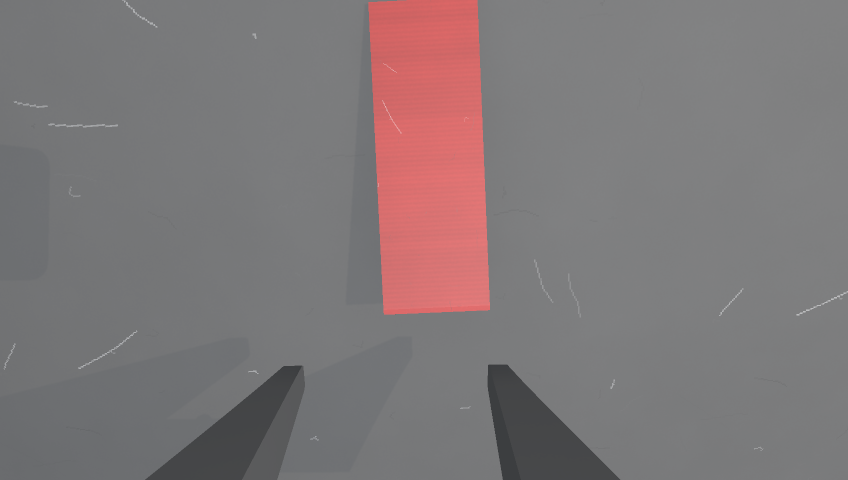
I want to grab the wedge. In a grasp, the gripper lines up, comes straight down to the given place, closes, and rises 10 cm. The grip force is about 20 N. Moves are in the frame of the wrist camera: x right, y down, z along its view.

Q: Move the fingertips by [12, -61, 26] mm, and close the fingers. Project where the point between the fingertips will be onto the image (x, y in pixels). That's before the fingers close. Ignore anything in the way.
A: [430, 197]

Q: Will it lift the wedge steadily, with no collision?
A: Yes

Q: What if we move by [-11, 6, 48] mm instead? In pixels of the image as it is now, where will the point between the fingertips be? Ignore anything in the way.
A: [374, 360]
